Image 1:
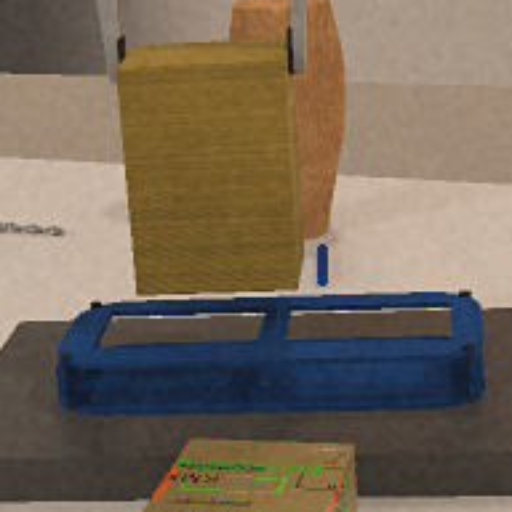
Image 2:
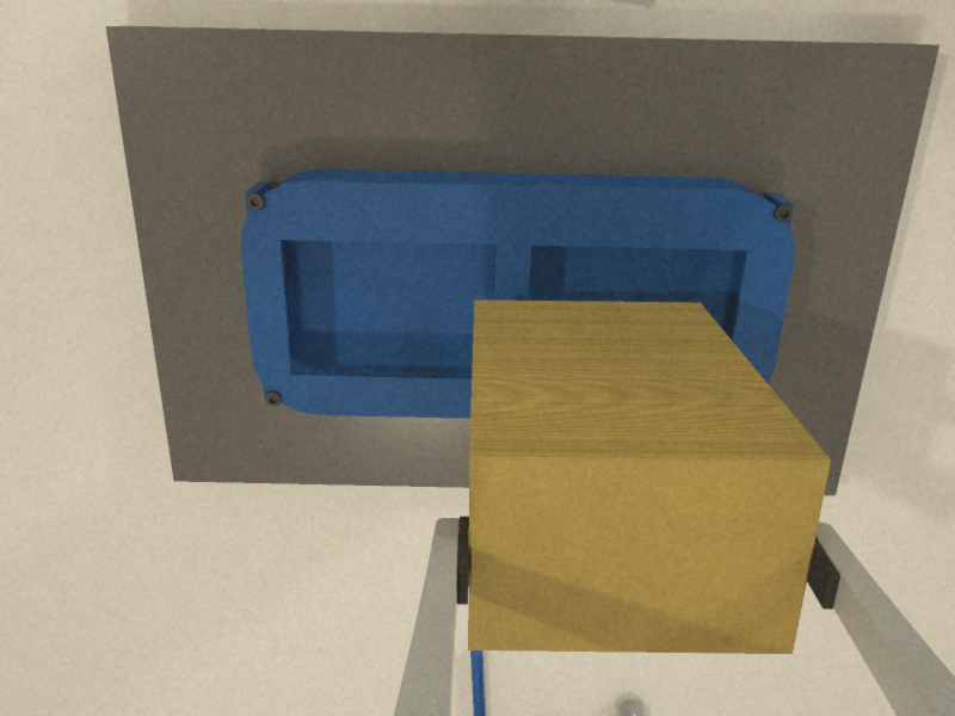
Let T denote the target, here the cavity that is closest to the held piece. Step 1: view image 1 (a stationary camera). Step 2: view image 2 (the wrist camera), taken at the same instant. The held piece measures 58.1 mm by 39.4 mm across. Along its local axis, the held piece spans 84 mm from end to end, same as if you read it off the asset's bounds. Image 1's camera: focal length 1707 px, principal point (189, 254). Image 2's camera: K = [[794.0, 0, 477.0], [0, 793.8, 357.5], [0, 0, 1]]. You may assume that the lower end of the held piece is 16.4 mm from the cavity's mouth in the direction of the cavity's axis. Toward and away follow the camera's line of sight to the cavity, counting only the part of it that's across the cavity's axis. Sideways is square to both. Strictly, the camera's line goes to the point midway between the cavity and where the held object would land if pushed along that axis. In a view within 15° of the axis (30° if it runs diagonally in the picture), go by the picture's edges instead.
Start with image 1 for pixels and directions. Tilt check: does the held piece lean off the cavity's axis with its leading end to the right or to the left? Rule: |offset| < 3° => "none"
none
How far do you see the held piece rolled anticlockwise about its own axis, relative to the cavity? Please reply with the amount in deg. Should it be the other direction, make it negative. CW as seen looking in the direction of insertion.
1
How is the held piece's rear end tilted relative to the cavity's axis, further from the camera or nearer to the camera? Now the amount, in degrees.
1° nearer
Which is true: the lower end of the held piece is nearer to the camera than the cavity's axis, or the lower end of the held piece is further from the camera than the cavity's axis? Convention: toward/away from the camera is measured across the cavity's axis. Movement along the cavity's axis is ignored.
further
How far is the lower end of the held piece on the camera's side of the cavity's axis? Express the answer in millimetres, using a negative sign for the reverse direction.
-7.2
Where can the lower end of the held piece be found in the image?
(222, 275)
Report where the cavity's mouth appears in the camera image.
(181, 327)
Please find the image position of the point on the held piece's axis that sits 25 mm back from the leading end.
(217, 210)
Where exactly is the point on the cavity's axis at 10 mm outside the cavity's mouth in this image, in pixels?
(179, 301)
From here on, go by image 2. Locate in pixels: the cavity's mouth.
(632, 317)
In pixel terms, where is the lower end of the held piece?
(582, 371)
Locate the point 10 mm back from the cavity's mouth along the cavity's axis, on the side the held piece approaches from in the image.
(638, 330)
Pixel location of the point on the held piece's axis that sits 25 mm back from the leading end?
(594, 411)
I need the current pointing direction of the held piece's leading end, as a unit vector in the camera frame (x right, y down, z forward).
[0.01, -0.37, 0.93]
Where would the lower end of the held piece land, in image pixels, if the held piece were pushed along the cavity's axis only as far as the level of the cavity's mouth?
(575, 347)
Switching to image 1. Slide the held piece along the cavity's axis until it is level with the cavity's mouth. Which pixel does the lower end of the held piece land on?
(225, 317)
